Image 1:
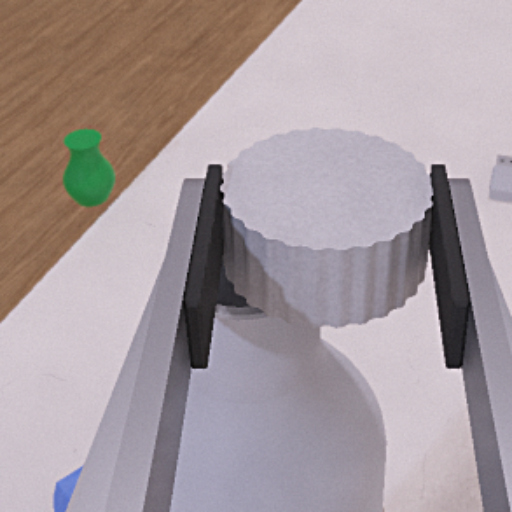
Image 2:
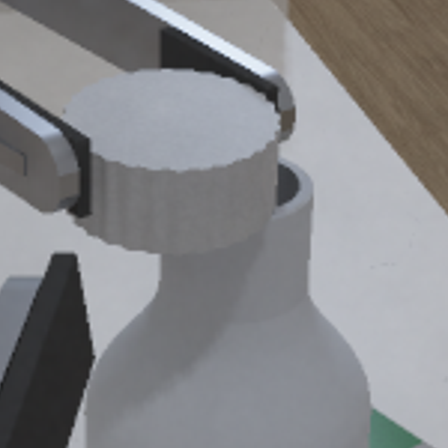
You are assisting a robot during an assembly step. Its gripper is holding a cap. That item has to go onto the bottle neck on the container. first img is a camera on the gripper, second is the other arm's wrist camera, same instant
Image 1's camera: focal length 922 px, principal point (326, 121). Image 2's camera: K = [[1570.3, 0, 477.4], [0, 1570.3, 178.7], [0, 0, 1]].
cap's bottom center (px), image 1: (325, 256)
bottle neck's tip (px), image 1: (244, 262)
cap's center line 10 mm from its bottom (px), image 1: (327, 200)
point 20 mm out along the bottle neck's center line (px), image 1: (238, 149)
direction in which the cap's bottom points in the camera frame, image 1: [-0.02, 0.86, 0.51]
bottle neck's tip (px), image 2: (237, 182)
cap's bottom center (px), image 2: (171, 197)
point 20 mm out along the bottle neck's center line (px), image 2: (241, 58)
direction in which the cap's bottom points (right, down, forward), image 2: [-0.11, 0.86, 0.50]
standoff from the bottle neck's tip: 1.1 mm
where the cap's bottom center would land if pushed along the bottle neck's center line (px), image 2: (170, 204)
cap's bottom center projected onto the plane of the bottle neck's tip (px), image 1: (325, 262)

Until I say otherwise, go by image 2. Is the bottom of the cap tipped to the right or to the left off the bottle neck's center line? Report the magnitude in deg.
0°

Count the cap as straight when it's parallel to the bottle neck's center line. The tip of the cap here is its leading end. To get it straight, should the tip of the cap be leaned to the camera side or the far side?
Lean it 2° to the camera side.

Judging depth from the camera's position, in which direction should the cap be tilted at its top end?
Away from the camera's position

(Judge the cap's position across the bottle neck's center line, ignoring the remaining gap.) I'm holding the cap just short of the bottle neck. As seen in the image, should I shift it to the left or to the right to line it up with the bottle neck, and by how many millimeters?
To the right, 9.4 mm

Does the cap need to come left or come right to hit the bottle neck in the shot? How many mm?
Right, 9.4 mm

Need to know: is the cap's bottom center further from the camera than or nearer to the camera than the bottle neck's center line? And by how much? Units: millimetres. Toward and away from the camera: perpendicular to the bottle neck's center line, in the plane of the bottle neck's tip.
nearer, 7.1 mm

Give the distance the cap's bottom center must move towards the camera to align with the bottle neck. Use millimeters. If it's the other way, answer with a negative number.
-7.1
